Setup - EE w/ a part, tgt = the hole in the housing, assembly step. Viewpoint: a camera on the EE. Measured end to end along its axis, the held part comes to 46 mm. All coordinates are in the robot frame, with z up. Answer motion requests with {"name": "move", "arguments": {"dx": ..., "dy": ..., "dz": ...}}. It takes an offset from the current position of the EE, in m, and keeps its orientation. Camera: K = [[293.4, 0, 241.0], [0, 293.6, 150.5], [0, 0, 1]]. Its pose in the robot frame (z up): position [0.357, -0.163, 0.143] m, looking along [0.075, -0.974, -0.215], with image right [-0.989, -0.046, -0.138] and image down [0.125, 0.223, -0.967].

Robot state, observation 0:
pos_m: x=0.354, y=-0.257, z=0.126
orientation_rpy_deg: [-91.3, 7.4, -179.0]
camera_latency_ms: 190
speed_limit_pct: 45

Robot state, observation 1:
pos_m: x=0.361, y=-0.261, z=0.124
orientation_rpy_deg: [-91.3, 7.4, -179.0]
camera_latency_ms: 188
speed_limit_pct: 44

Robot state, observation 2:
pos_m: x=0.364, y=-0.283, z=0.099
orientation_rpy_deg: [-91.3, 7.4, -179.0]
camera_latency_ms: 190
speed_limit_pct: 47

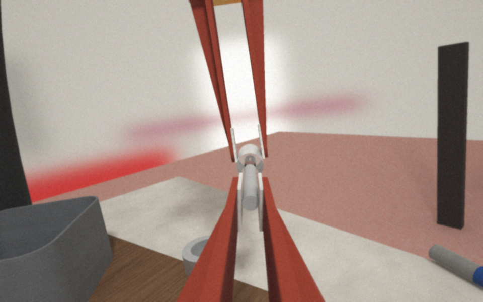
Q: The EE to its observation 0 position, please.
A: {"name": "move", "arguments": {"dx": -0.010, "dy": 0.026, "dz": 0.027}}
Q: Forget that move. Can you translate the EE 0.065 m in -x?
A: {"name": "move", "arguments": {"dx": -0.065, "dy": 0.000, "dz": 0.000}}
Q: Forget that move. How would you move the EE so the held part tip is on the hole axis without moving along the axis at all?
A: {"name": "move", "arguments": {"dx": 0.000, "dy": 0.000, "dz": -0.001}}
